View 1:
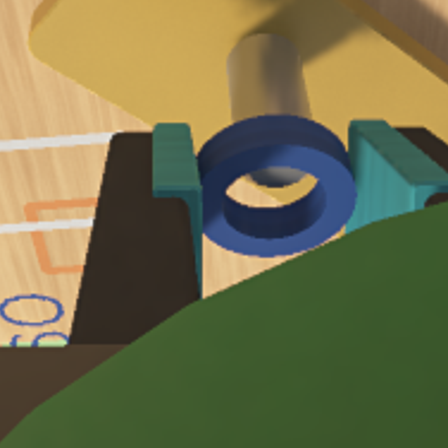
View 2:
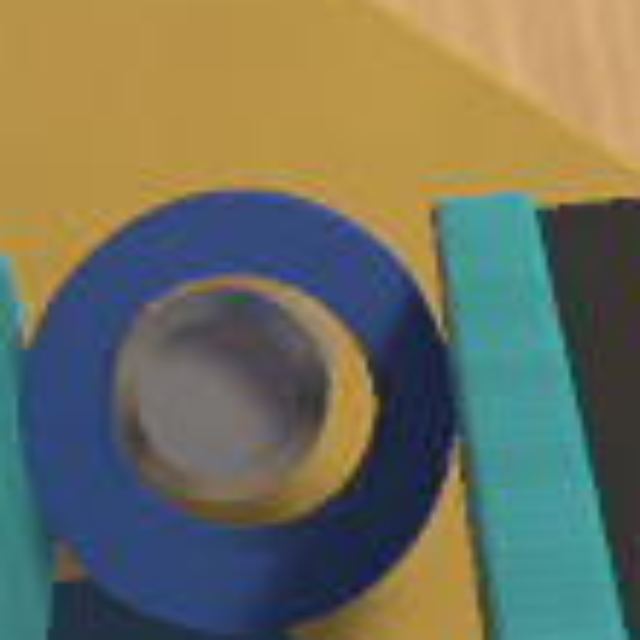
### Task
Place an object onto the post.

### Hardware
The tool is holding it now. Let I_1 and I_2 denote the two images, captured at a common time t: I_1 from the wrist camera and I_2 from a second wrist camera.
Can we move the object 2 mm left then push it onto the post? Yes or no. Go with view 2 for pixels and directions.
Yes. It's already straight, so go ahead.
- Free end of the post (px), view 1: (278, 166)
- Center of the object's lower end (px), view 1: (269, 172)
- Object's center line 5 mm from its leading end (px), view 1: (272, 192)
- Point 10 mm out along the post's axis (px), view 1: (284, 206)
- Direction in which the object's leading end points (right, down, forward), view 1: [0.01, -0.69, 0.72]
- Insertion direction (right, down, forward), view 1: [0.01, -0.69, 0.72]
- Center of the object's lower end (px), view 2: (242, 395)
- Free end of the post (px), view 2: (218, 398)
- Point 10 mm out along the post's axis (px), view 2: (208, 424)
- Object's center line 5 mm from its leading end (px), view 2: (238, 408)
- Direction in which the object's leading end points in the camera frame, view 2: [0.05, -0.02, 1.00]
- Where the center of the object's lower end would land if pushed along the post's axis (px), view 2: (243, 392)
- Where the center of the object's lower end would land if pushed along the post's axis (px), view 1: (268, 167)
